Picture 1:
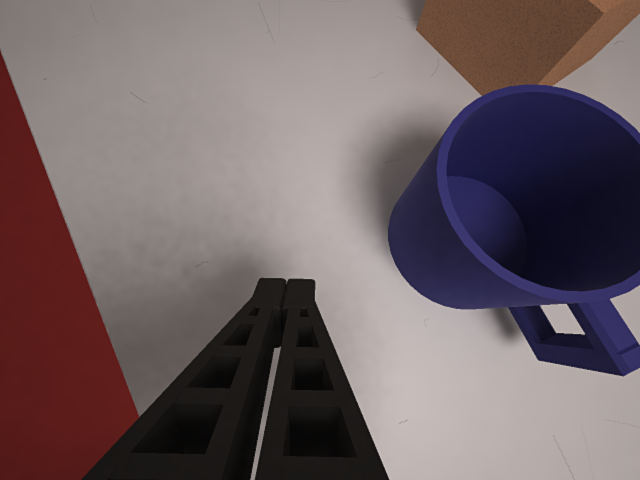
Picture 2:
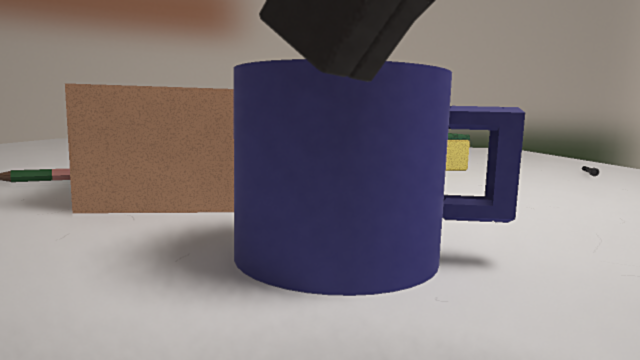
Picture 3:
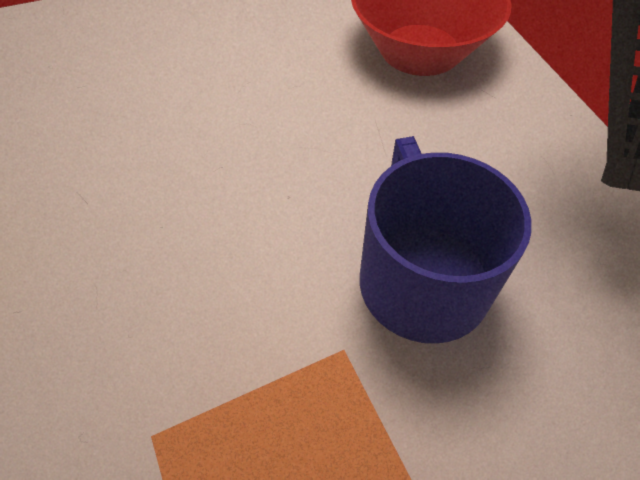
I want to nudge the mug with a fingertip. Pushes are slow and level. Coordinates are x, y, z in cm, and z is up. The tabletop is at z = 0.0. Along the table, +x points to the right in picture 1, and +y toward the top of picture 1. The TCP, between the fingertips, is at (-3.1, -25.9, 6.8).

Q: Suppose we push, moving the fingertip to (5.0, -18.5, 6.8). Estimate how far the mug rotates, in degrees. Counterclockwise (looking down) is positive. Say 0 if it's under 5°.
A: -42
